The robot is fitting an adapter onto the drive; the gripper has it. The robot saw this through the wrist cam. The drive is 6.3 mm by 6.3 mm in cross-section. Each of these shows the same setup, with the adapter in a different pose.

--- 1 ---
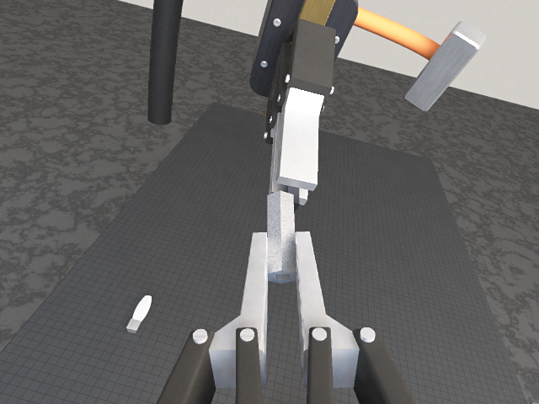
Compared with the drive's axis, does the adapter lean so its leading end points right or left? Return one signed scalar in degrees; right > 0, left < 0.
-1.8

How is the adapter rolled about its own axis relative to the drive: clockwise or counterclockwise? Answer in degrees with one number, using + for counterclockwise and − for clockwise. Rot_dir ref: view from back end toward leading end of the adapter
+17.5

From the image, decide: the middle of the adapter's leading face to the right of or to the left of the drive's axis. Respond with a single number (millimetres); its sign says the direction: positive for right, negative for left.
-5.9

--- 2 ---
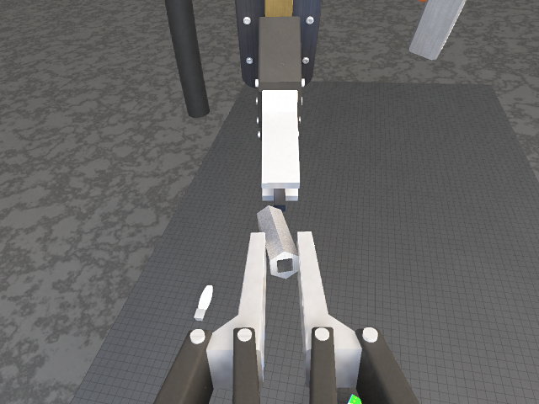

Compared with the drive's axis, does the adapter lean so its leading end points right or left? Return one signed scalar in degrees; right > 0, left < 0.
-9.6

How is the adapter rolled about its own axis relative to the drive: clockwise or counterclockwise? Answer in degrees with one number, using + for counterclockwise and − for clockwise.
+1.8

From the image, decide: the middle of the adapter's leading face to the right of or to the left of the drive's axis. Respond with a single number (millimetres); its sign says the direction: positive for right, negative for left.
-5.5

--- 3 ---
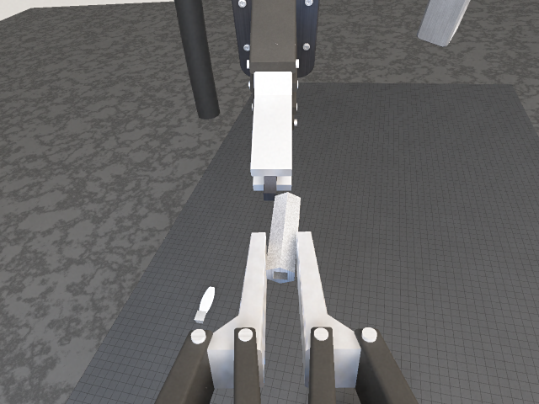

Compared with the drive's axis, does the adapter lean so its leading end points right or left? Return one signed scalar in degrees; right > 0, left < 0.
+4.5

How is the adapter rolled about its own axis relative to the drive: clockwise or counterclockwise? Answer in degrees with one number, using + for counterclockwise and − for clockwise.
0.0

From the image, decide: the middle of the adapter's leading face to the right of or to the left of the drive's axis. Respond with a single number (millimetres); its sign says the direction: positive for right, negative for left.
+9.0

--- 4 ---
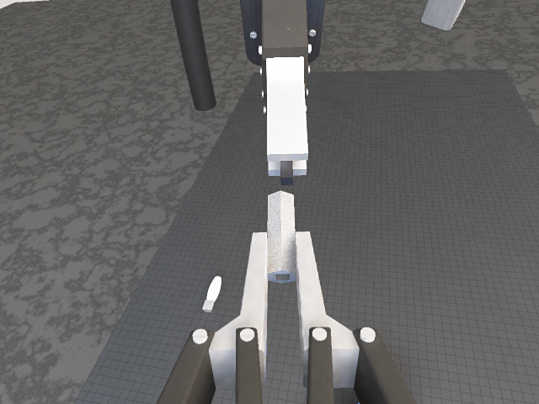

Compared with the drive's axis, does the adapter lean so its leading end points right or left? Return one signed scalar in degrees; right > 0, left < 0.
+0.3

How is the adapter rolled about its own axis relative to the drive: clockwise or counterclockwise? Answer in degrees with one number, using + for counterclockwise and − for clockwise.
0.0

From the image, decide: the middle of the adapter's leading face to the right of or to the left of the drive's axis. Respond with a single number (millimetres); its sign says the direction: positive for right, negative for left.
-3.3

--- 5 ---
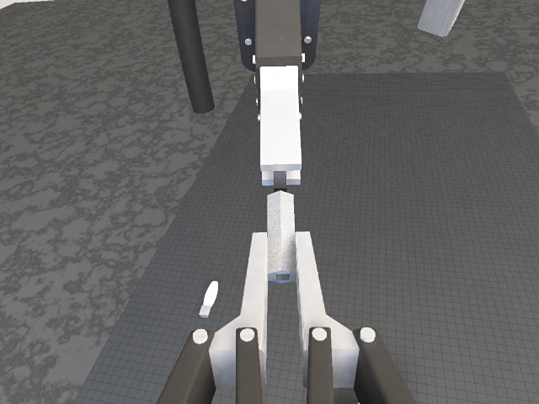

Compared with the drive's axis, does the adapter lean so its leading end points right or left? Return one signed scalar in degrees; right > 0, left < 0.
0.0

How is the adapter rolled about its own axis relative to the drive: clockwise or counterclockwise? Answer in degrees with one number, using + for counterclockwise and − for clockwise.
0.0

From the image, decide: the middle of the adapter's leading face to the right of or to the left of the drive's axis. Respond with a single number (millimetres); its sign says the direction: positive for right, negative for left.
0.0

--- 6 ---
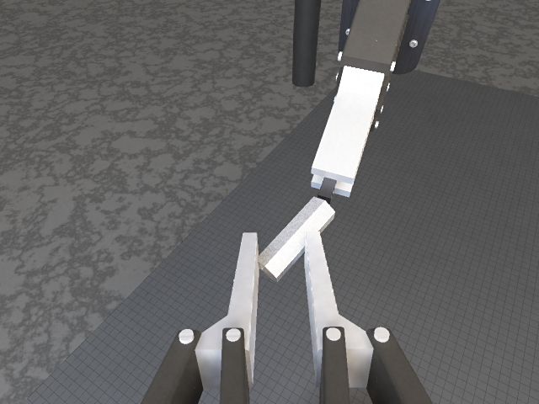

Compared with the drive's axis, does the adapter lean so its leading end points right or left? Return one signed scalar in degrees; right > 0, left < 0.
+21.2

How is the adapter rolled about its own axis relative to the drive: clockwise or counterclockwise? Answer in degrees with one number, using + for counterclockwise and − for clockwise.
-1.5

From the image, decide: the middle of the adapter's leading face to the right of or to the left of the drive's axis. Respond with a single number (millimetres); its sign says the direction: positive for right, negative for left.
+1.4

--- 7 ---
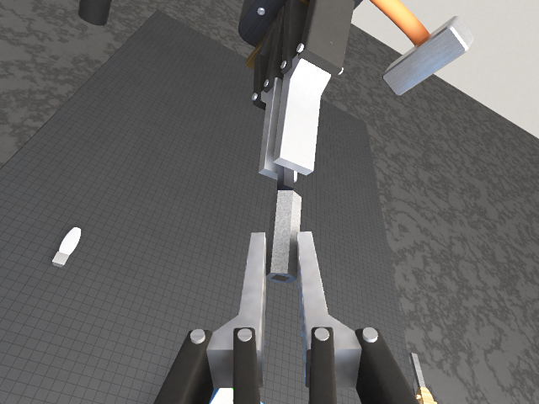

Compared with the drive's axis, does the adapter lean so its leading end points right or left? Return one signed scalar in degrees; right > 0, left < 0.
+3.0

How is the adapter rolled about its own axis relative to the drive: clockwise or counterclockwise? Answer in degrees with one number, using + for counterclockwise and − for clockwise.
+8.6

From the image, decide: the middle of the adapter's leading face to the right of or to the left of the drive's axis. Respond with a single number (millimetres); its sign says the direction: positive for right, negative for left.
+0.7
